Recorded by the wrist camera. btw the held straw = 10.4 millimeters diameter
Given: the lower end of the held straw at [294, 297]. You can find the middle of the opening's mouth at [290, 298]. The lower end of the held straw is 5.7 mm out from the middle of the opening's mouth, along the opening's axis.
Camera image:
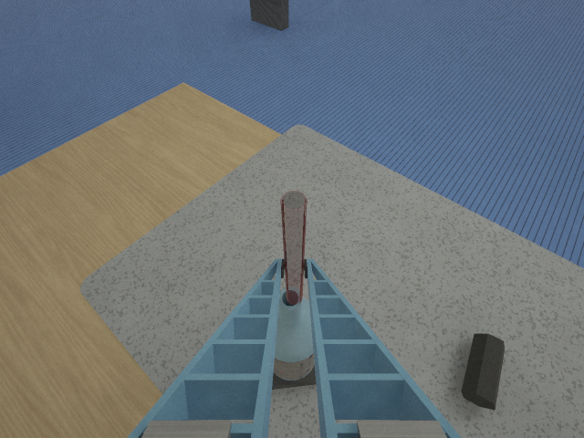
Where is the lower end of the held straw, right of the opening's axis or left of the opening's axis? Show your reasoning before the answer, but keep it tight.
Tip at [294, 297], opening at [290, 298]
Gap along the axis ≈ 5.7 mm
Pushed straight in, it lands at [294, 300]
Its miss has a component of 4.1 px right
Scale that way ≈ 1.53 px/mm
Offset = 4.1 / 1.53 = 2.7 mm
Final answer: right

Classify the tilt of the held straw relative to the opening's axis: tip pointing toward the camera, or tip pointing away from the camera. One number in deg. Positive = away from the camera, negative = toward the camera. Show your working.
If it were straight, the held straw would be seen about 22° from end-on
It's seen about 23° from end-on
Its top leans 23 - 22 = 1° away from the camera, so its tip points toward the camera
Final answer: -1

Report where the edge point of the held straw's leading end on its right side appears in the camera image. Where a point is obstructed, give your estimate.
[302, 296]

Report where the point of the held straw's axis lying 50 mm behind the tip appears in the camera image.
[294, 257]

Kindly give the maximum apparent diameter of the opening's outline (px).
17 px

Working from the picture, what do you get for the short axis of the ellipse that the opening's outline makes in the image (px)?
16 px

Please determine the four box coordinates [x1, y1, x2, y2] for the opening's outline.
[281, 290, 298, 306]

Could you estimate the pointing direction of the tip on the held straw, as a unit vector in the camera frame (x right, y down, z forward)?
[0.00, 0.61, 0.79]
